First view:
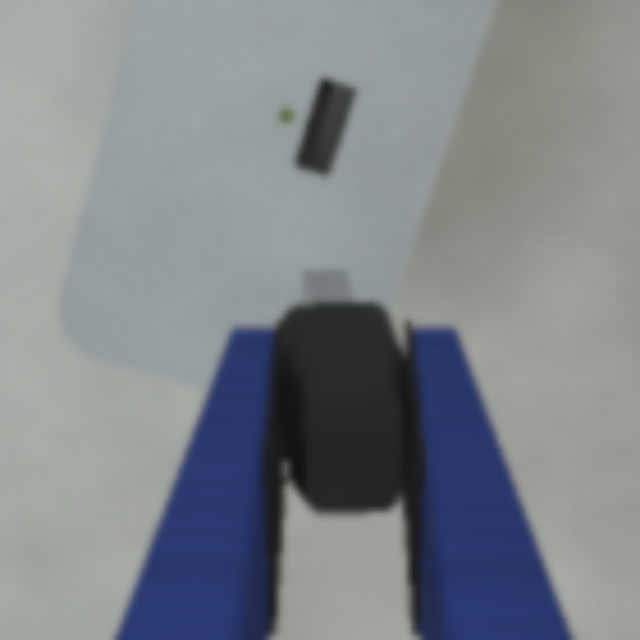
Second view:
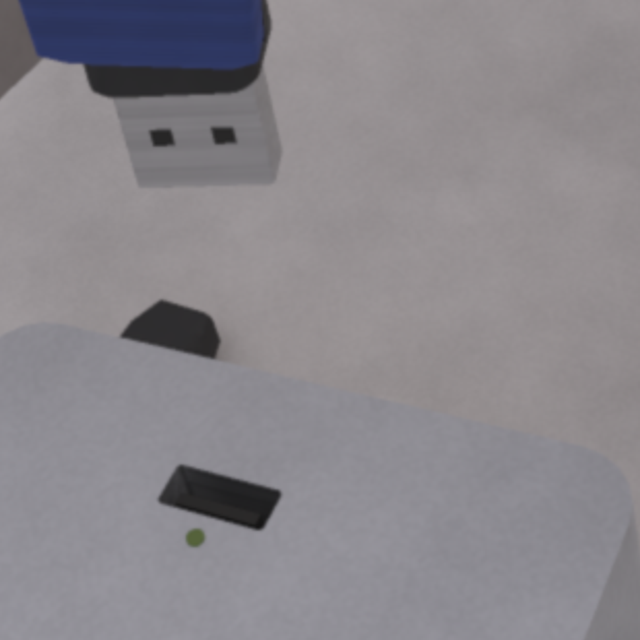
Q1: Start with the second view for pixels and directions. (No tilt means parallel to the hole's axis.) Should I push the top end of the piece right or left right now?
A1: Left
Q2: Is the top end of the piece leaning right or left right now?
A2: Right
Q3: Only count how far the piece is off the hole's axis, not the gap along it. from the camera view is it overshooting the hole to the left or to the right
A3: to the right
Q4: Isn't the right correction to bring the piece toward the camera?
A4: No
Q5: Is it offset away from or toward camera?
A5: Toward
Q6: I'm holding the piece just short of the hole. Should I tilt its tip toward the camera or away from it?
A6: Away from the camera.
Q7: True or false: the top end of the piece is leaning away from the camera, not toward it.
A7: True
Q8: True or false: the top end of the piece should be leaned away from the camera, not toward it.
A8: False
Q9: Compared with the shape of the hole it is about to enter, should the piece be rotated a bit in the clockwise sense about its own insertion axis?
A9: Yes
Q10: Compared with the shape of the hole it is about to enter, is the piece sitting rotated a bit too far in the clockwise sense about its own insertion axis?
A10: No
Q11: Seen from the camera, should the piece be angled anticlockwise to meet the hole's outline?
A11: No
